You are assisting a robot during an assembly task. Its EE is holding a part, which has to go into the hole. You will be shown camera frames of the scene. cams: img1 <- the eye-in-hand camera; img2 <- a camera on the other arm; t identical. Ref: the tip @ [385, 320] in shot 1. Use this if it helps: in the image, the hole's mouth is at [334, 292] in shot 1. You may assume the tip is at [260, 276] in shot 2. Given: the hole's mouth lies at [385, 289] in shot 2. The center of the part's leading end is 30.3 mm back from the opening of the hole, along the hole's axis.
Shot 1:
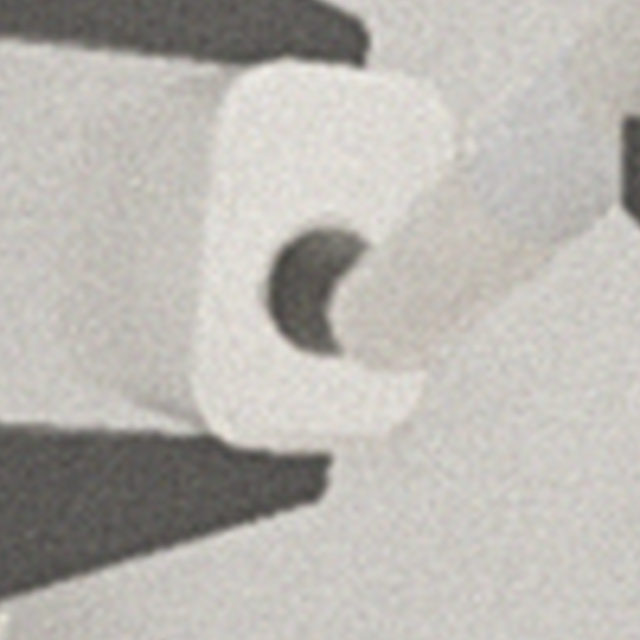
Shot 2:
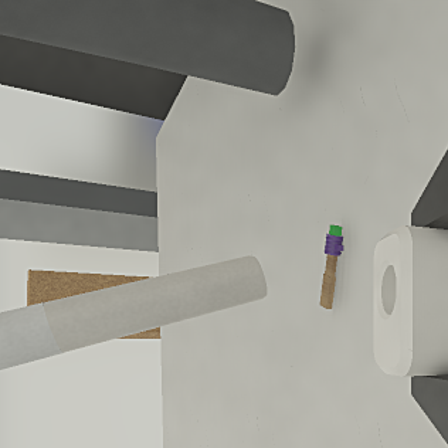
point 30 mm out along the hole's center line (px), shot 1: [433, 307]
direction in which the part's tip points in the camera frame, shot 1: [-0.38, 0.30, 0.87]
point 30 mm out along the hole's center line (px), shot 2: [259, 284]
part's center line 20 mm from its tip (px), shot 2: [161, 301]
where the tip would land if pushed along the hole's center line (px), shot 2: [391, 282]
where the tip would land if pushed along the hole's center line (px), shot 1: [290, 304]
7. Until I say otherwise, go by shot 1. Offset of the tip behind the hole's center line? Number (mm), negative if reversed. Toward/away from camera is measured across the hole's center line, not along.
-4
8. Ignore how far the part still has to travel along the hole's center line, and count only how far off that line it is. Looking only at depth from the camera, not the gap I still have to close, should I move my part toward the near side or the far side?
Toward the far side.
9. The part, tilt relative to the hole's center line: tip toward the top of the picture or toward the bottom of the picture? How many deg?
17° down
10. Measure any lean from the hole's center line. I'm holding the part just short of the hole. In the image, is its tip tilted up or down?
Down
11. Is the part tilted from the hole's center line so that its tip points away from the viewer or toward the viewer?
away
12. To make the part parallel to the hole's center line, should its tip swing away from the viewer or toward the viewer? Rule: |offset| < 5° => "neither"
neither
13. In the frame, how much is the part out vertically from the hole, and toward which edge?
2 mm, toward the bottom edge
